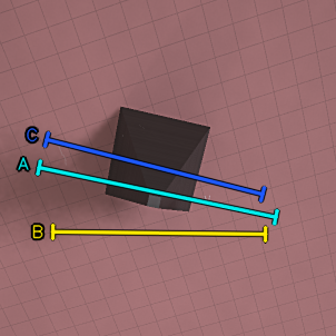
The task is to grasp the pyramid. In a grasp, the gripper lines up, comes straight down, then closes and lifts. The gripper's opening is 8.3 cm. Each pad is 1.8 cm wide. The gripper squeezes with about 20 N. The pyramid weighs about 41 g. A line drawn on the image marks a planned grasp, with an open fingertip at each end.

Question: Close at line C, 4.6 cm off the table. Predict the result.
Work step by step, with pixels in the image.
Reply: Open fingertips: (46, 139) and (262, 194)
Way in: clear.
The fingers overlap it by 2.2 cm from their tips.
Width at the pads: 1.5 cm
Once gripped, the pads press on it about 15° from head-on.
Weight: about 41 g
Center of mass: (155, 169), 0.3 cm horizontally from the middle of where it's gripped
The pads can hold that.
Answer: It's held firmly, and lifts cleanly.
